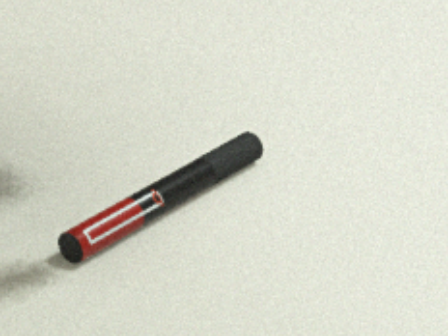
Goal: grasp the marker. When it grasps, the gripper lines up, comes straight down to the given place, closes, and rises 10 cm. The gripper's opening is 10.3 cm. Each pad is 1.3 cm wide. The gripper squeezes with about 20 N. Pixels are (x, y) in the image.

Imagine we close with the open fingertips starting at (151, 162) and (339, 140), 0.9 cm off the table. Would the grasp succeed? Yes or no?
No
